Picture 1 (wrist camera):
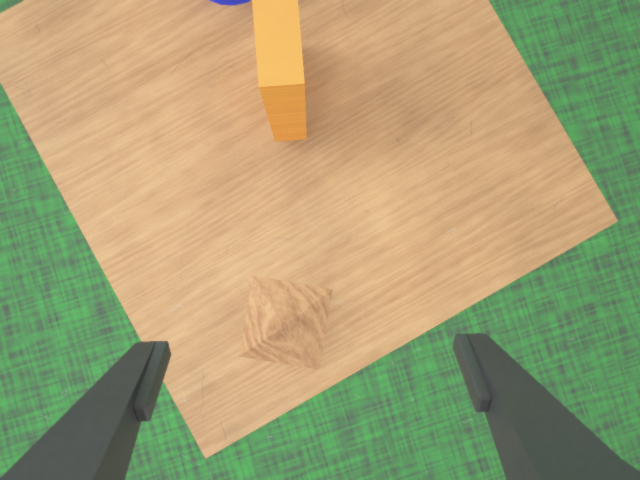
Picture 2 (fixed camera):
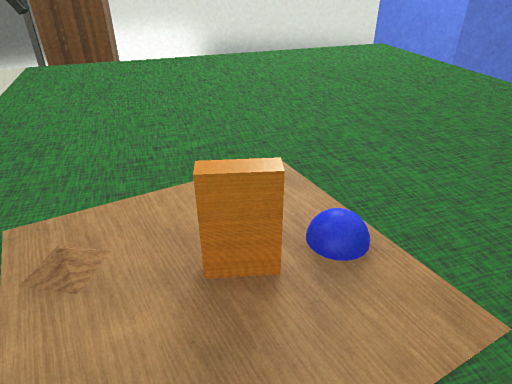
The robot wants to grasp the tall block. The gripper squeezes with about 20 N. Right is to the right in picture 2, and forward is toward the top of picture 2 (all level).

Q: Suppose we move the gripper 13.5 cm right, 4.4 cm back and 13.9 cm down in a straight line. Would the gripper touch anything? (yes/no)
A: yes
